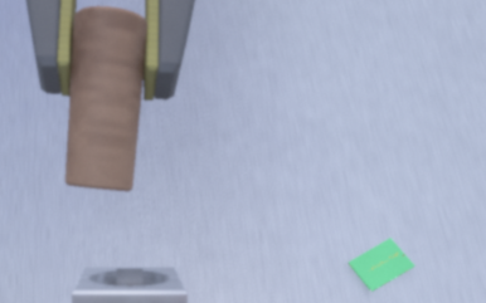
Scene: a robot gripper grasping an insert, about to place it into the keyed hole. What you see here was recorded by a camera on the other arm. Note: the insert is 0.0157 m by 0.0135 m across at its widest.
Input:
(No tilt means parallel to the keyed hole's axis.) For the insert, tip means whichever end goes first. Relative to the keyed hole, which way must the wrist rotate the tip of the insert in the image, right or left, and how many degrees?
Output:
Right, 6 degrees
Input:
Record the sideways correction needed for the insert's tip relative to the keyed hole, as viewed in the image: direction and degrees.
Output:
Right, 6°
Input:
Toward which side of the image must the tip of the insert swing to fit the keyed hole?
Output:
Right
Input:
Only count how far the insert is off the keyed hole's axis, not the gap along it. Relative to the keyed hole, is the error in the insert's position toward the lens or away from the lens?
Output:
Away from the lens
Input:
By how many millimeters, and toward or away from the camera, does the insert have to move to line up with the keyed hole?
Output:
10.8 mm toward the camera.
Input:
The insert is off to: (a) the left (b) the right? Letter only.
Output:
a
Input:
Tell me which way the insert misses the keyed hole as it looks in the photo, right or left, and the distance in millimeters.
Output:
Left, 5.8 millimeters
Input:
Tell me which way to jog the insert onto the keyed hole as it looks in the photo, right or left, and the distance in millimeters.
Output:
Right, 5.8 millimeters
